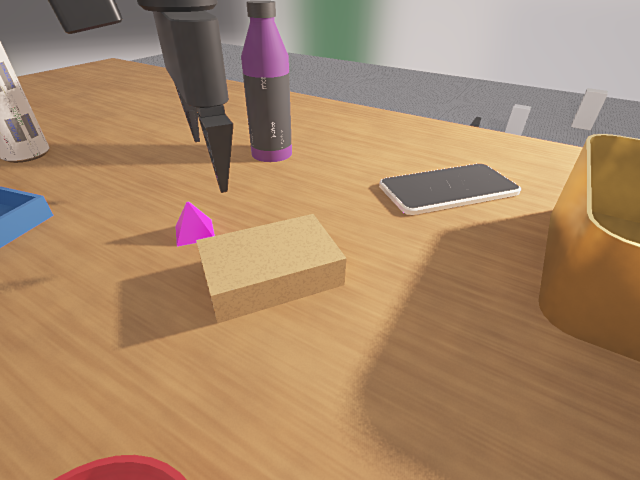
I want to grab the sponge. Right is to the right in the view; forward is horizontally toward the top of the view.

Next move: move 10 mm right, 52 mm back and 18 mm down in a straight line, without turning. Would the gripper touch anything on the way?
No
